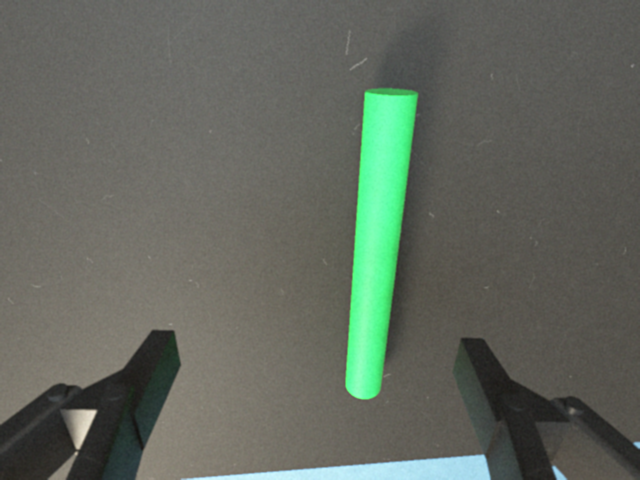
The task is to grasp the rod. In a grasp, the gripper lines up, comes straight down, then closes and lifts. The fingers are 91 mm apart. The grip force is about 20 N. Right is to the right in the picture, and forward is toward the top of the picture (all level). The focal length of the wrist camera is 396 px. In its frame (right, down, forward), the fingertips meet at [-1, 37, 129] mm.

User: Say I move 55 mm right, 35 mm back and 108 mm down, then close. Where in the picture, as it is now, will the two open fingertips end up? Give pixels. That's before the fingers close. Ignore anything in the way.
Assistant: [336, 266] and [486, 270]

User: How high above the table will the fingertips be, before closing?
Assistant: 13 mm

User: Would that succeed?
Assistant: Yes.

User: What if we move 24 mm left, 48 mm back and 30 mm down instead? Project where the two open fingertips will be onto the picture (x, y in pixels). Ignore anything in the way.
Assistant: [164, 379] and [366, 385]

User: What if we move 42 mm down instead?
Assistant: [210, 277] and [427, 282]
